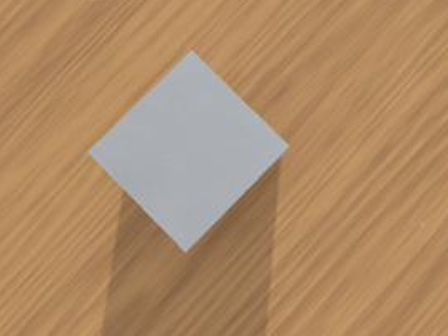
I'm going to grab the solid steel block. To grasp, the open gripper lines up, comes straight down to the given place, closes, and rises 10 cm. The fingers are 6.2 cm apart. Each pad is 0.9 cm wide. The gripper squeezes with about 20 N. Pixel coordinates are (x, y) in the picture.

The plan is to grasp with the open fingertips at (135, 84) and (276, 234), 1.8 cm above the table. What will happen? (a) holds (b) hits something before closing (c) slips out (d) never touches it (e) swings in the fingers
a
